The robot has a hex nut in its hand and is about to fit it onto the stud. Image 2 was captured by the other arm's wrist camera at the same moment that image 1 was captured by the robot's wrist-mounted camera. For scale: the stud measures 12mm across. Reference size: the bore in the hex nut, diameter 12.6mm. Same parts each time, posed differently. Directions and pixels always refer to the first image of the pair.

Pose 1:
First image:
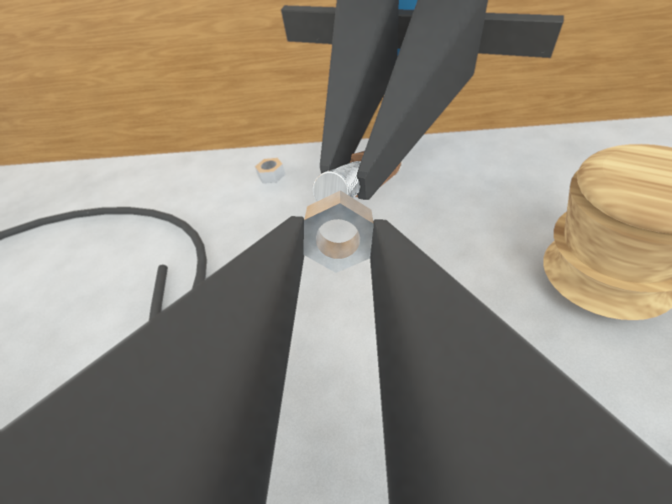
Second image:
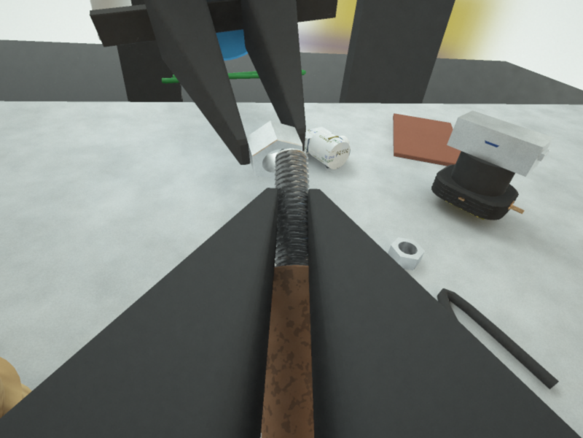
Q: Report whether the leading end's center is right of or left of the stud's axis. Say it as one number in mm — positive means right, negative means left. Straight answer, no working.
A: 3.9
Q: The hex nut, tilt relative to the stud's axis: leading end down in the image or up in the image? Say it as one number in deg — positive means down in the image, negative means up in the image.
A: -11.3
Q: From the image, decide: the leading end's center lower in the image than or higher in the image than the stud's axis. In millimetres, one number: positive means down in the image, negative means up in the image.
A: 9.5
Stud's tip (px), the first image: [330, 190]
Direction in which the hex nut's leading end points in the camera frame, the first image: [0.02, -0.48, 0.88]
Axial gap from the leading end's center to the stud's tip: 4.2 mm

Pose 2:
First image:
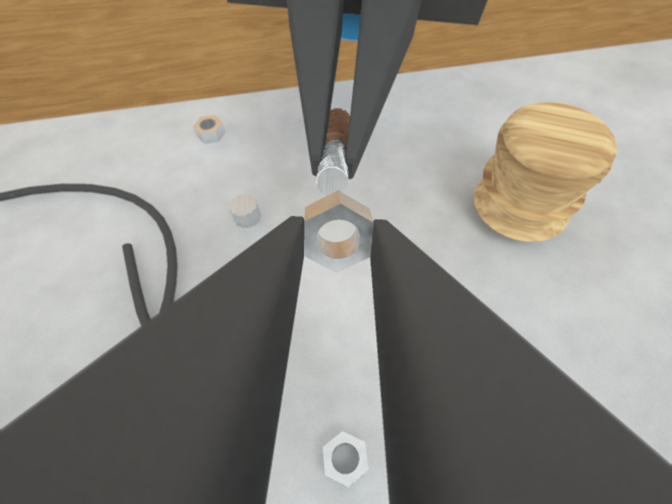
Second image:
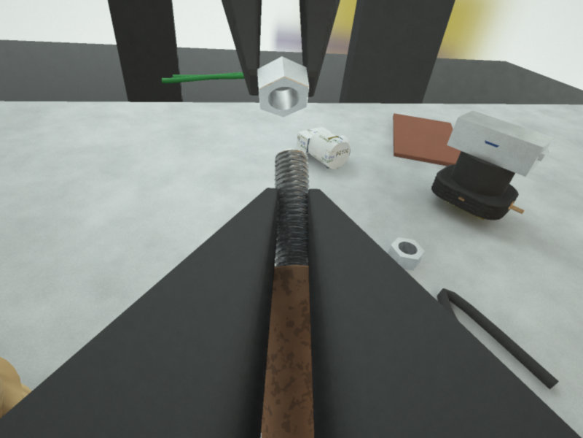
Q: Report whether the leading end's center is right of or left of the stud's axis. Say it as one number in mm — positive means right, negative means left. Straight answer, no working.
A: 2.5
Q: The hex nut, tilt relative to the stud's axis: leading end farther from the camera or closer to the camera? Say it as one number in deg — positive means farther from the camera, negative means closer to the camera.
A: -0.8
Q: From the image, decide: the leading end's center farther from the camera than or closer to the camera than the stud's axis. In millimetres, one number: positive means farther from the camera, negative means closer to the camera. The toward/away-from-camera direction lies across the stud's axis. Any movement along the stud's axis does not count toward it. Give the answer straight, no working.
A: 3.2
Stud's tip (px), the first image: [331, 182]
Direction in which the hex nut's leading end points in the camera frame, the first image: [-0.05, -0.50, 0.86]
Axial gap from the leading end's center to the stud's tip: 29.2 mm

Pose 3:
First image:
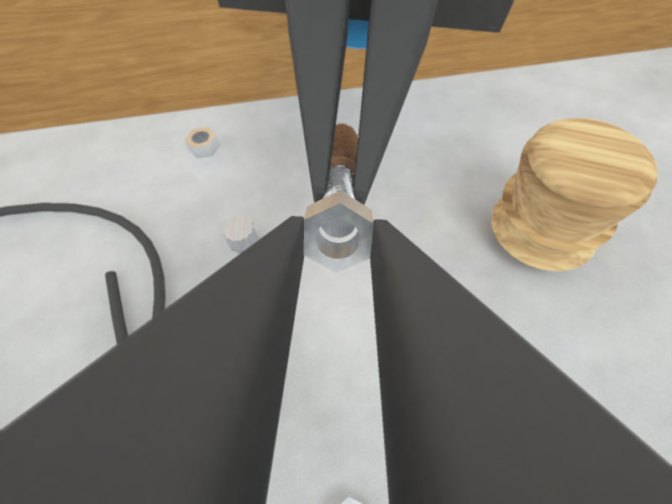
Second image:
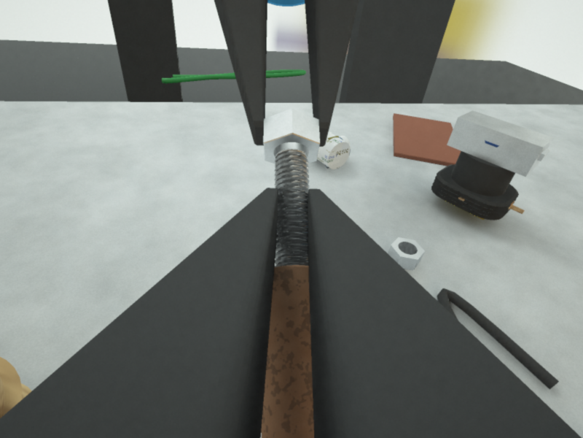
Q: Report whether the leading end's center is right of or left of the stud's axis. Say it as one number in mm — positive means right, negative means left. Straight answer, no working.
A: 0.0
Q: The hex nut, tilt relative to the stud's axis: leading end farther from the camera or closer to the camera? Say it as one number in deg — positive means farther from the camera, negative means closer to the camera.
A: 0.1
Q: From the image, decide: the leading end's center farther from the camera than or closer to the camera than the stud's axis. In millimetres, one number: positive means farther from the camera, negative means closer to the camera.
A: 0.0
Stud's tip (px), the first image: [338, 221]
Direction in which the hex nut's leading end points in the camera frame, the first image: [0.02, -0.48, 0.88]
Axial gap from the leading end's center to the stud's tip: 1.9 mm
